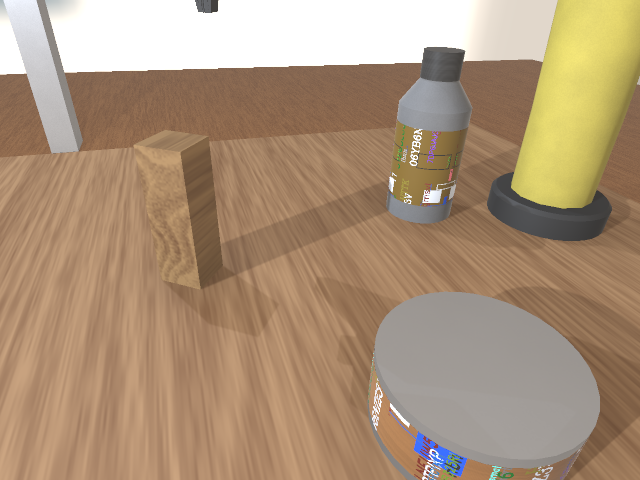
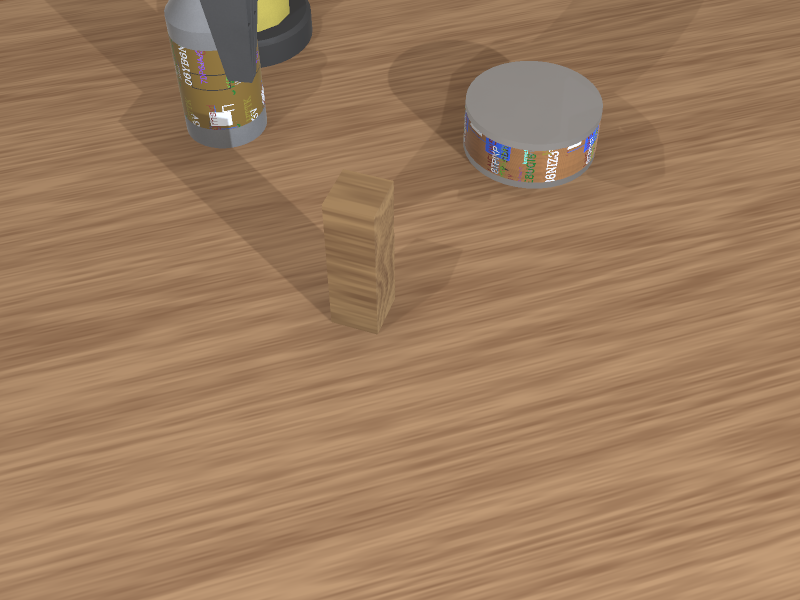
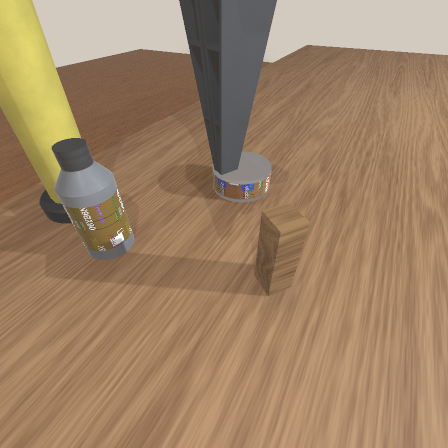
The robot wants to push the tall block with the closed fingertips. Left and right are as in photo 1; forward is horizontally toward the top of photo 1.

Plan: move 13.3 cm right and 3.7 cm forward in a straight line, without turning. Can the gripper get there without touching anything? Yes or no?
Yes
